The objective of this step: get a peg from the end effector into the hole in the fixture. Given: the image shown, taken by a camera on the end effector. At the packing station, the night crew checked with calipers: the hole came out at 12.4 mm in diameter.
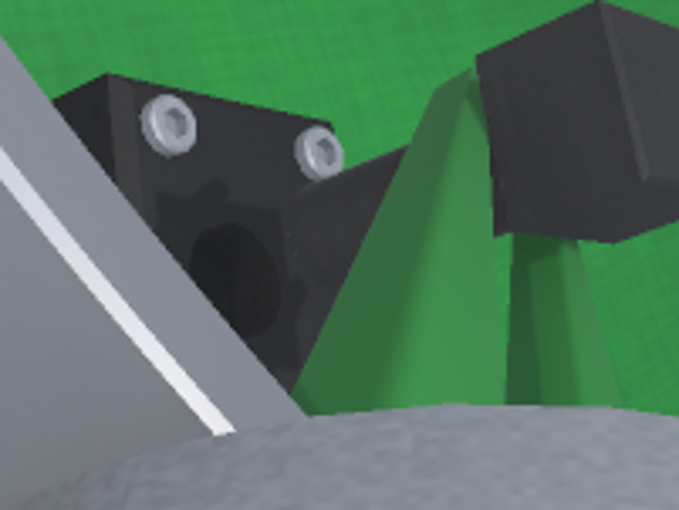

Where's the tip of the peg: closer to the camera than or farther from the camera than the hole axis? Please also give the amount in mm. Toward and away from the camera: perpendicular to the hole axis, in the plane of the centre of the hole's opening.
1 mm farther

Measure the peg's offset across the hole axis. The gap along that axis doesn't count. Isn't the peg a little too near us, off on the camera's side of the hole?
No

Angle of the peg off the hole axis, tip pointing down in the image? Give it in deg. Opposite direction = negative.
0.9

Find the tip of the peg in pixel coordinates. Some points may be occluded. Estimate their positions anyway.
[323, 239]

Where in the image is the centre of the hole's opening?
[236, 280]

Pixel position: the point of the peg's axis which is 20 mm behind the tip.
[486, 177]

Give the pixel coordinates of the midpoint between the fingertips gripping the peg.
[499, 137]

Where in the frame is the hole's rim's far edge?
[275, 267]

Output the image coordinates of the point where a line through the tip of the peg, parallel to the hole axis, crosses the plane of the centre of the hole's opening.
[237, 268]
